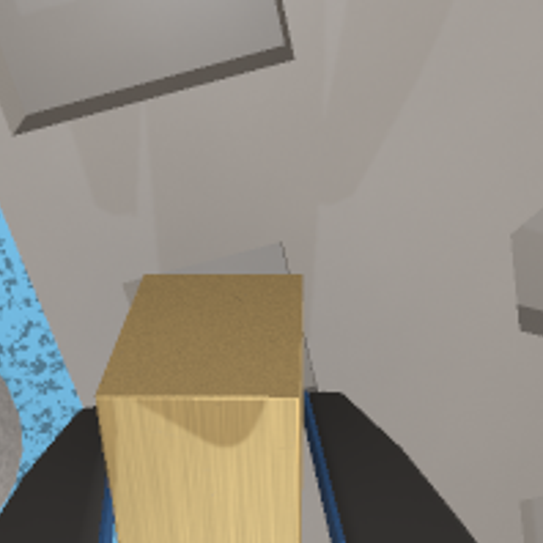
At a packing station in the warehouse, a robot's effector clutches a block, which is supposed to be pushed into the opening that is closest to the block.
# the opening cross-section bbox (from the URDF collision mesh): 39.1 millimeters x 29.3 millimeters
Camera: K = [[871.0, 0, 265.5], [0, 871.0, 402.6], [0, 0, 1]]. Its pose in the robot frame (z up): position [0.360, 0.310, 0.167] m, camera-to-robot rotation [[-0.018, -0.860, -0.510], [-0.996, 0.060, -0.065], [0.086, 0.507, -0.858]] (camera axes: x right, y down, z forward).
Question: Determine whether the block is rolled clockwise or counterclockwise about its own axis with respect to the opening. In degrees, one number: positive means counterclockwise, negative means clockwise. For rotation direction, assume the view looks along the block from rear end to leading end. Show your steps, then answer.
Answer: Across its leading end, its midline runs from (154,368) to (303,369)
Matched to the opening, that would run from (157,381) to (301,355)
So it's rolled about 12° clockwise
Answer: -12
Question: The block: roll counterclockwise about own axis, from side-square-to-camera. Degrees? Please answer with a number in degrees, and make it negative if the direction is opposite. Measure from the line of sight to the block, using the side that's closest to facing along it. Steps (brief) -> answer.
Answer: Across its leading end, its midline runs from (154,368) to (303,369)
Square to the camera, that would run from (154,356) to (301,381)
So it's rolled about 11° counterclockwise
Answer: 11
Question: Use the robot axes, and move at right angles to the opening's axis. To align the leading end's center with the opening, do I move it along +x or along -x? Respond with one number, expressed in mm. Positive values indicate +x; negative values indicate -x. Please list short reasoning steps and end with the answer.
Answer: Move right ≈ 0.4 mm, along [0.05, -1.00, 0.00]
Move farther from the camera ≈ 5.0 mm, along [-1.00, -0.05, 0.00]
x: 0.4 × 0.05 + 5.0 × -1.0 = -5.0 mm
Answer: -5.0
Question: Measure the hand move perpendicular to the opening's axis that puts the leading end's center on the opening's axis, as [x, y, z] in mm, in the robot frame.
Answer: [-5.0, -0.7, 0.0]
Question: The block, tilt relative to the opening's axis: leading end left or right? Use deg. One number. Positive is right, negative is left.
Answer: 8
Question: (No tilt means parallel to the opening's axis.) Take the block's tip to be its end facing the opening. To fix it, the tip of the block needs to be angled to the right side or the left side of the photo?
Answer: It needs to be angled to the left side.
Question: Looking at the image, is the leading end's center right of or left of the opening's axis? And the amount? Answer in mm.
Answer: Left, 0.4 mm
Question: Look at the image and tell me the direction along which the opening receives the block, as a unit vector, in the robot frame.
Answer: [0.00, 0.00, -1.00]
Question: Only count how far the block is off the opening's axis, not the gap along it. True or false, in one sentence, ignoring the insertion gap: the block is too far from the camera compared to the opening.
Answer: False, it is not too far from the camera.
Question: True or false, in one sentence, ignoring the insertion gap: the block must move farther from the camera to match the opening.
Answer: True, it must move farther from the camera.
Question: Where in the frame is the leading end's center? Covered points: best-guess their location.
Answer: (228,368)
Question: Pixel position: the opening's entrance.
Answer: (229,357)
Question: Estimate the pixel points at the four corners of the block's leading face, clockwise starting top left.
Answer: (143,273), (303,273), (303,453), (163,451)
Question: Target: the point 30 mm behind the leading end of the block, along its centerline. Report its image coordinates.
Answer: (210,476)
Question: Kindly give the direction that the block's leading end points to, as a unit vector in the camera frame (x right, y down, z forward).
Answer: [0.05, -0.54, 0.84]
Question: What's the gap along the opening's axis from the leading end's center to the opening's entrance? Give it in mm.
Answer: 13.8 mm
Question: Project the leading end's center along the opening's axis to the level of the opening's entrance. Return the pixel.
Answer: (224,333)
